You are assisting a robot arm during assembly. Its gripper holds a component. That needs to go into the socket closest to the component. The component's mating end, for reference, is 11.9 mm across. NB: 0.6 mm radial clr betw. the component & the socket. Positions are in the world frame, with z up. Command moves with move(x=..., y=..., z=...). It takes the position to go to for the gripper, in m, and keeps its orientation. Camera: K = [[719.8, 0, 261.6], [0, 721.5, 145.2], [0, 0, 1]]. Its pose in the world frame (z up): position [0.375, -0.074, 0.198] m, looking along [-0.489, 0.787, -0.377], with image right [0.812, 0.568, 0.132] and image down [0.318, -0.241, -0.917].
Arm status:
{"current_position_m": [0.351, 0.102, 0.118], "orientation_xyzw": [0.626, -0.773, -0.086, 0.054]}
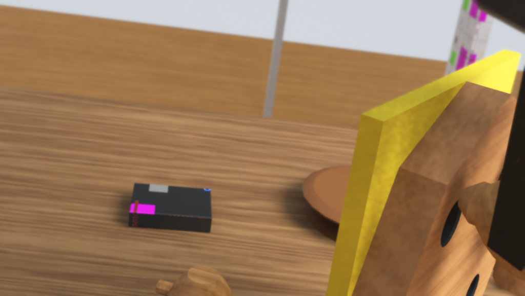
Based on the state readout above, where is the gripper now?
[0.351, 0.102, 0.118]
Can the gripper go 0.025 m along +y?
move(x=0.351, y=0.127, z=0.118)
